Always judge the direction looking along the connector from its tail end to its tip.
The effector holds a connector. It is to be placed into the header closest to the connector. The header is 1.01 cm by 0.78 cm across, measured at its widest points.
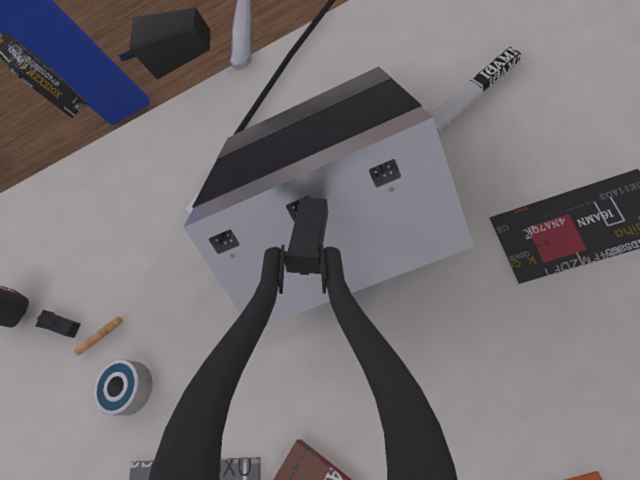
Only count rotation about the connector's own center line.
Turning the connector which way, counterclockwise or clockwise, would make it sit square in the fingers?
clockwise
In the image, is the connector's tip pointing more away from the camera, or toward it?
away
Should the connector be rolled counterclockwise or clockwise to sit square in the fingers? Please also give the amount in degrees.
6 deg clockwise
